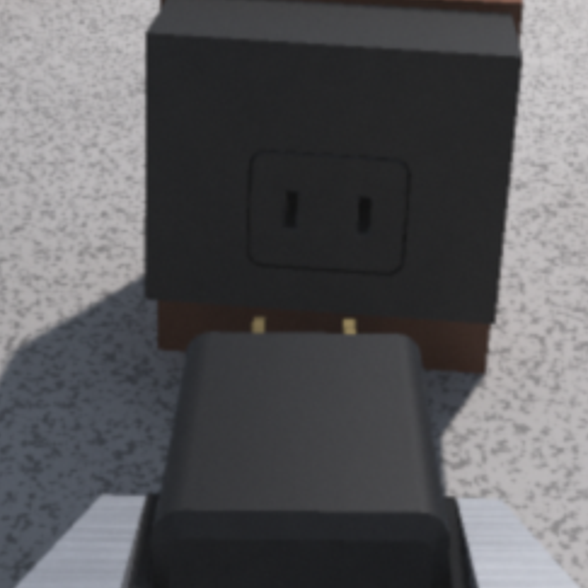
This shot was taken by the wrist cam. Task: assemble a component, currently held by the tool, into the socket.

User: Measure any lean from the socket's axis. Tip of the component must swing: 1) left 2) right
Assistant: 2

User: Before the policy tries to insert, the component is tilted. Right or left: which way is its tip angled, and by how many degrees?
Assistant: Left, 4 degrees

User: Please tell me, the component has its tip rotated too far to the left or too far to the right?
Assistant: Too far to the left.

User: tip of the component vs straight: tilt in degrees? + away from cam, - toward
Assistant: +3°

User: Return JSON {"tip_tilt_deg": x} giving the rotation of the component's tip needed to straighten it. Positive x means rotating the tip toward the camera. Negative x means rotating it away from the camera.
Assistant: {"tip_tilt_deg": 3}

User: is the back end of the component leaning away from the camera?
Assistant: no

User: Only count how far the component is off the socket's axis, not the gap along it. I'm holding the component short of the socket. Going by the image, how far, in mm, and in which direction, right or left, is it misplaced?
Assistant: 1.0 mm, left

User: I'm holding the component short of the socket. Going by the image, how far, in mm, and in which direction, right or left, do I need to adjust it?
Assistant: 1.0 mm, right

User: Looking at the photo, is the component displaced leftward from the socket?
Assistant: Yes
